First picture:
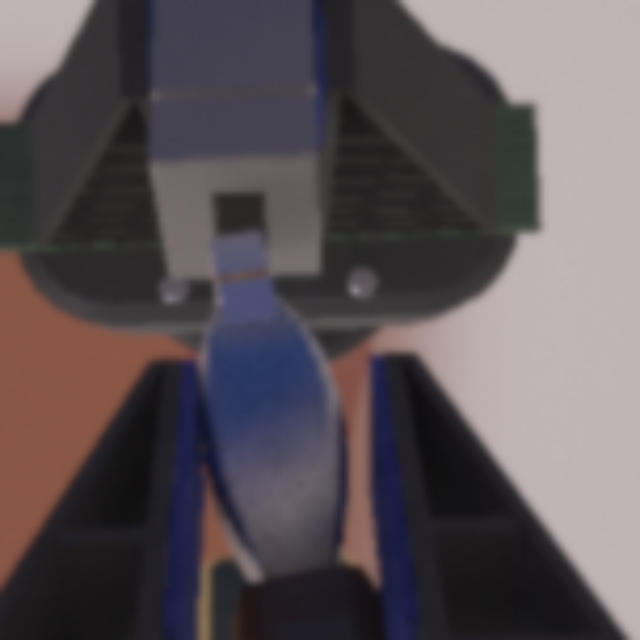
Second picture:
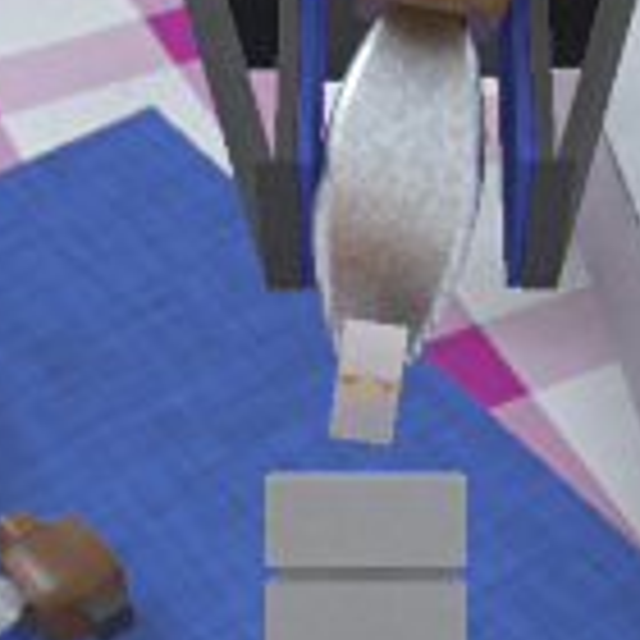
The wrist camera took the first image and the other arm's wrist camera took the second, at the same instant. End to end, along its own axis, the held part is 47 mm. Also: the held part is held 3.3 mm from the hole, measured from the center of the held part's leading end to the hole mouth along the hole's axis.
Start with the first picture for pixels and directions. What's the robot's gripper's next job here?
Tilt the held part's tail end 9° to the left and 6° toward the viewer, pivoting on its tip. Shift the held part 1.2 mm toward the viewer. Then slide it straight in.
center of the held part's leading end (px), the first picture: (236, 257)
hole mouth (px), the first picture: (239, 222)
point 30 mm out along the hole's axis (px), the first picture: (243, 504)
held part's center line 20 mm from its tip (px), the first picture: (273, 447)
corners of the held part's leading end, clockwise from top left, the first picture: (210, 238), (259, 230), (261, 274), (214, 282)
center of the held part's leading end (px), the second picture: (360, 438)
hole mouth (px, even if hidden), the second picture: (365, 479)
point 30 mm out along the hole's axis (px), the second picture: (365, 115)
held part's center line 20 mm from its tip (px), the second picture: (399, 191)
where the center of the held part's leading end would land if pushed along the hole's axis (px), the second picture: (360, 478)
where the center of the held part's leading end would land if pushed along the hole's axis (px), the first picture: (236, 229)
